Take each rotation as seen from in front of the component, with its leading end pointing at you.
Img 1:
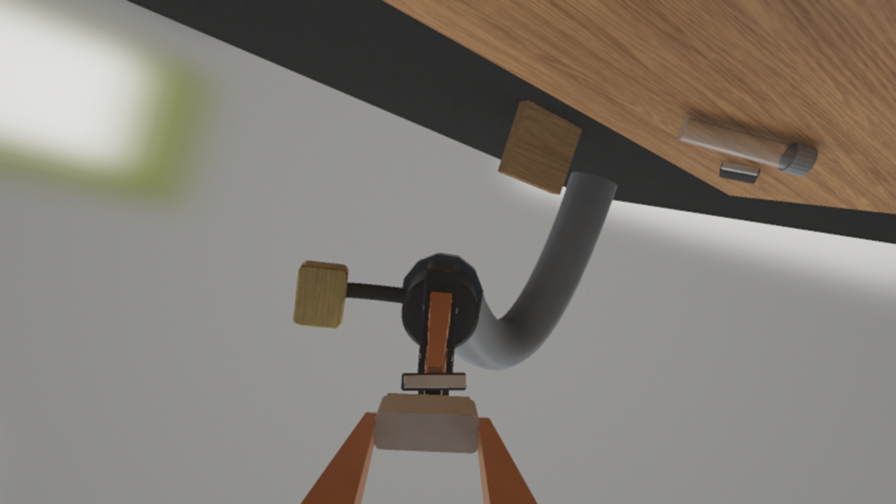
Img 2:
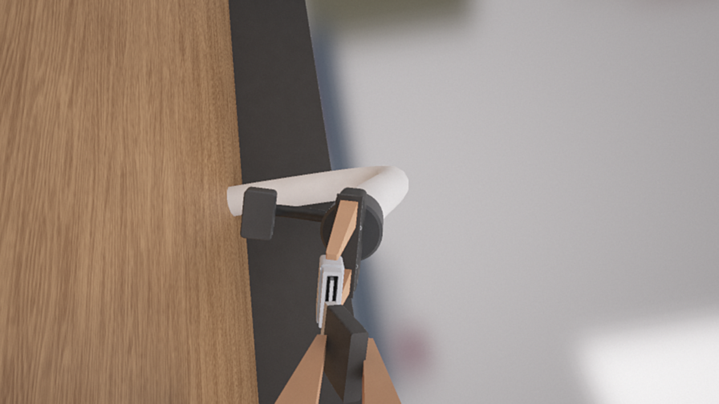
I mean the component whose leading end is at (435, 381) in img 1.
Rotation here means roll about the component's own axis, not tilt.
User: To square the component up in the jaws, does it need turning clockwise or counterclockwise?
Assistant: Clockwise

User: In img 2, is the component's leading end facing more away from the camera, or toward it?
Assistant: Away

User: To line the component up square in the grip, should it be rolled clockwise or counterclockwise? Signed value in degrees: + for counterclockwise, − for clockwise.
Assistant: -3
